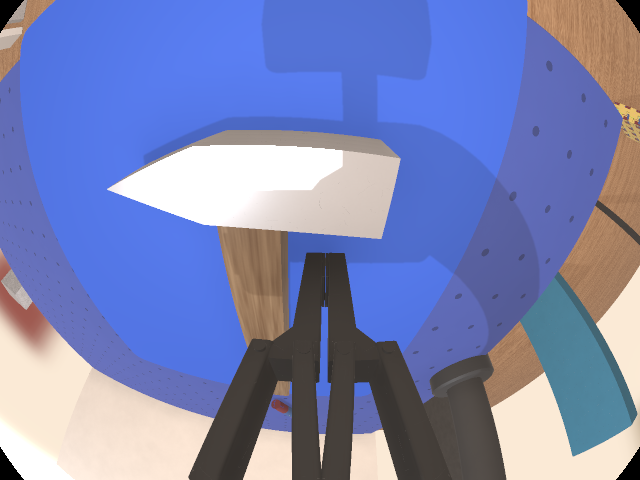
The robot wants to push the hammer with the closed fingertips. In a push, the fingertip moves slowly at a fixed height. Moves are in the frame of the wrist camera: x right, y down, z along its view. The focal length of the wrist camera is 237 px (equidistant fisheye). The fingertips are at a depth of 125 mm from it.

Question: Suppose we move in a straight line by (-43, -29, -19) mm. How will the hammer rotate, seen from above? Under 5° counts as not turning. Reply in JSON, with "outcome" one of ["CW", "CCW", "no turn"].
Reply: {"outcome": "CW"}
